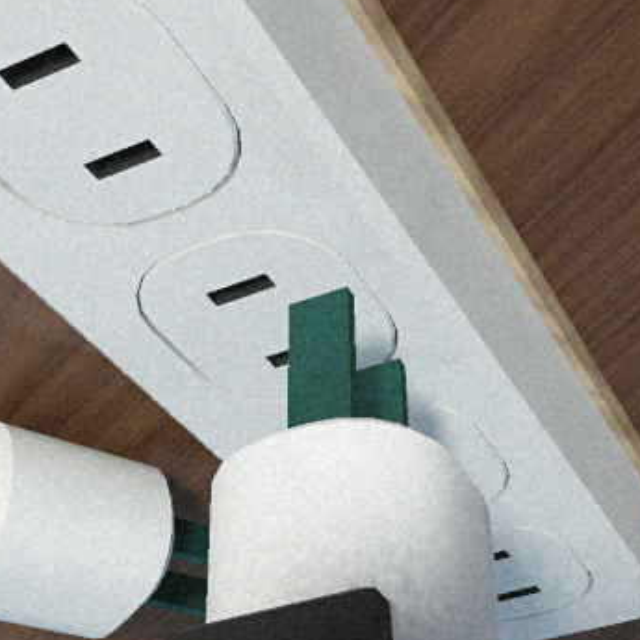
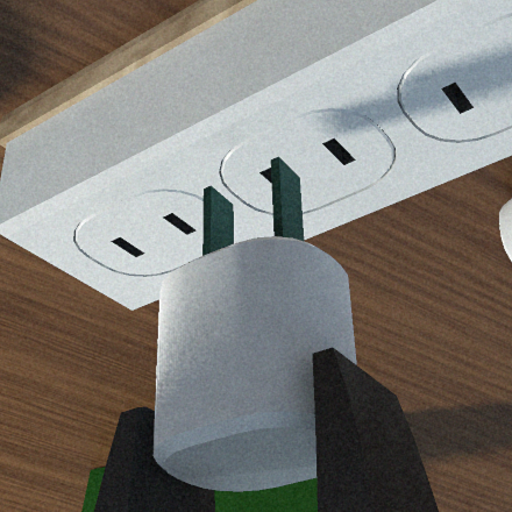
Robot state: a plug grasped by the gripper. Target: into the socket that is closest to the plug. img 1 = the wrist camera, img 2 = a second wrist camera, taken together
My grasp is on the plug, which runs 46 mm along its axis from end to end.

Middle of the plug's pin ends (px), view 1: x=348, y=333
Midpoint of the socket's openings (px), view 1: x=270, y=322
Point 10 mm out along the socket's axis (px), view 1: x=270, y=399
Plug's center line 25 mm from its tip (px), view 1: x=354, y=554
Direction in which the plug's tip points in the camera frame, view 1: [-0.04, -0.83, 0.56]
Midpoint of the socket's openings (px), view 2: x=307, y=166
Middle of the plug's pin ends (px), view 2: x=251, y=181
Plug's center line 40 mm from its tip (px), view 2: x=257, y=419
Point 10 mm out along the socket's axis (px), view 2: x=311, y=213
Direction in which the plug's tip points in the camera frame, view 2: [-0.04, -0.83, 0.56]
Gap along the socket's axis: 8.2 mm
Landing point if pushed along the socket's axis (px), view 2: x=249, y=141
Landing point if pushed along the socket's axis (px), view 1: x=346, y=269

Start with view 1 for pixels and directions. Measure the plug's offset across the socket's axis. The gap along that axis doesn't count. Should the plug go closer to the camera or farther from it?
Farther

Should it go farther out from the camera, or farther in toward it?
Farther out from the camera, 8.8 mm.

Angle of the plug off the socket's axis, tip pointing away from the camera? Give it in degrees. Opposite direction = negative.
1

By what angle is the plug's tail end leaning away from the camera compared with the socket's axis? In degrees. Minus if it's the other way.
-1

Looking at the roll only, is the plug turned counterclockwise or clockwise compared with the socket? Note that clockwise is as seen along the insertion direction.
Clockwise

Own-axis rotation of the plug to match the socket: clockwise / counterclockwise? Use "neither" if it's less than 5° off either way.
neither
